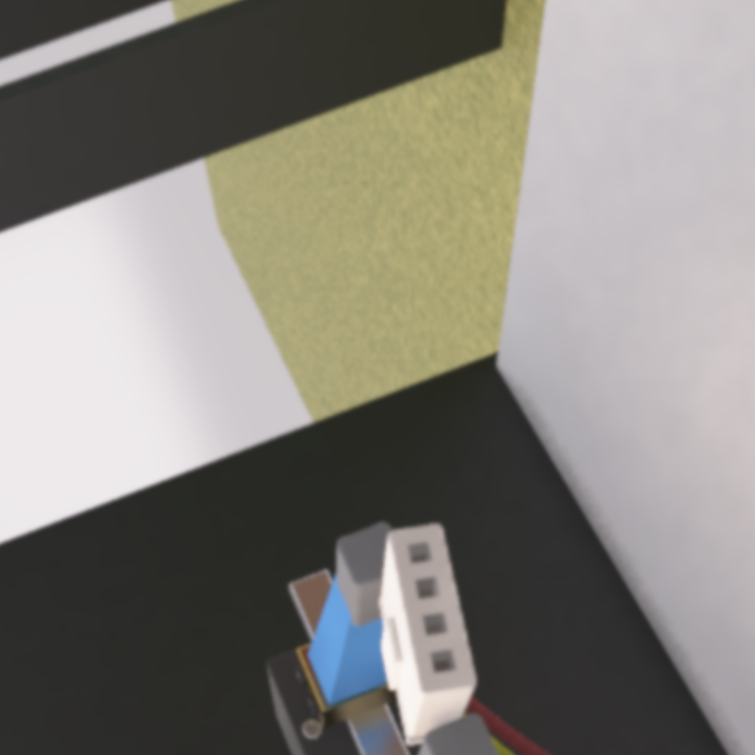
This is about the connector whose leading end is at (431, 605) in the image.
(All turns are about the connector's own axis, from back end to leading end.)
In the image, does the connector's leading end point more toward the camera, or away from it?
toward

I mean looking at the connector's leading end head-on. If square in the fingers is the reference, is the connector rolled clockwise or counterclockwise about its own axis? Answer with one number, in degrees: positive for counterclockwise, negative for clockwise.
-13
